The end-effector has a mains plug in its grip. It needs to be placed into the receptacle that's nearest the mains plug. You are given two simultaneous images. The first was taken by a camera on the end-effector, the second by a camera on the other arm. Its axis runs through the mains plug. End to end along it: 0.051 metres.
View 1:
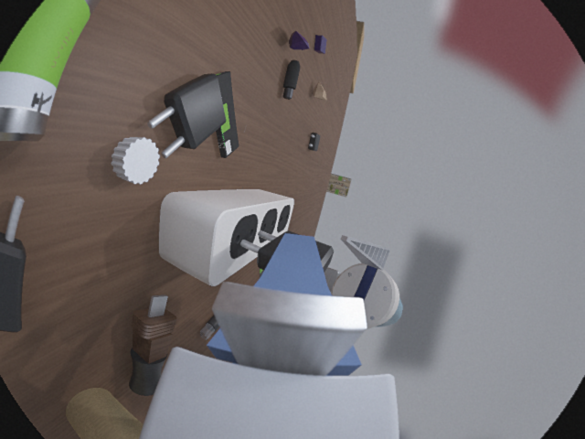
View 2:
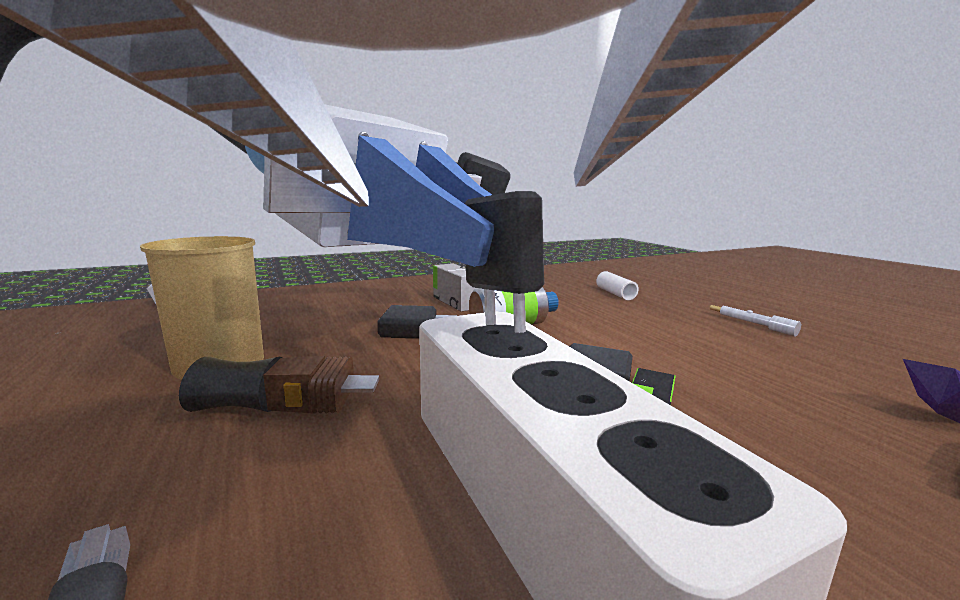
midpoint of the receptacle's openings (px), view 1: [245, 236]
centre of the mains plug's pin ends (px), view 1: [251, 237]
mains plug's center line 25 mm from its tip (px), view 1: [284, 251]
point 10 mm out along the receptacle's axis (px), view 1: [258, 241]
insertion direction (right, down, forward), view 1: [-0.93, -0.28, 0.22]
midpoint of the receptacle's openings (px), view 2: [503, 339]
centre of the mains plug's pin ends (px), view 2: [504, 328]
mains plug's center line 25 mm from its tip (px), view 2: [502, 265]
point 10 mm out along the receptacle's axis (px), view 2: [504, 315]
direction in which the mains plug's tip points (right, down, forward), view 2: [0.05, 0.99, 0.15]
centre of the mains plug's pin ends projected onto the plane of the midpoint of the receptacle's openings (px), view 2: [504, 339]
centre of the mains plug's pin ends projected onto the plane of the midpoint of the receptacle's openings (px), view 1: [245, 235]

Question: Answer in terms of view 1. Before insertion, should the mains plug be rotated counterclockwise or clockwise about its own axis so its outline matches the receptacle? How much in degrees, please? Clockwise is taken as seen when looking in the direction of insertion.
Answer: 9 deg clockwise

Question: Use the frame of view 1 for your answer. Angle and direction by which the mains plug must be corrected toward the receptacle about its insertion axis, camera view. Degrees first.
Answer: 9° clockwise

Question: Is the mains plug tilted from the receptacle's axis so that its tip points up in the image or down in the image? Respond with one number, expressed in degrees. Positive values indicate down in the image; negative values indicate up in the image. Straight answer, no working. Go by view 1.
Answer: -3

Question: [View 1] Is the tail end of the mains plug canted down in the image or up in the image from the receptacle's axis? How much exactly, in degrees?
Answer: 3 deg down

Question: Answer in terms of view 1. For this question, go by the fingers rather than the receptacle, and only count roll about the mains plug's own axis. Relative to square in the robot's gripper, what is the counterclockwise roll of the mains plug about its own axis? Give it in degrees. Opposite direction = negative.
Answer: -14

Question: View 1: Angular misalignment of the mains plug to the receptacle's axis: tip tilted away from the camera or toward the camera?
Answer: away

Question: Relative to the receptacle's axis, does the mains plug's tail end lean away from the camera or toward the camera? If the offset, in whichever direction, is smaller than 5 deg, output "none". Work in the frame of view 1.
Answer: toward
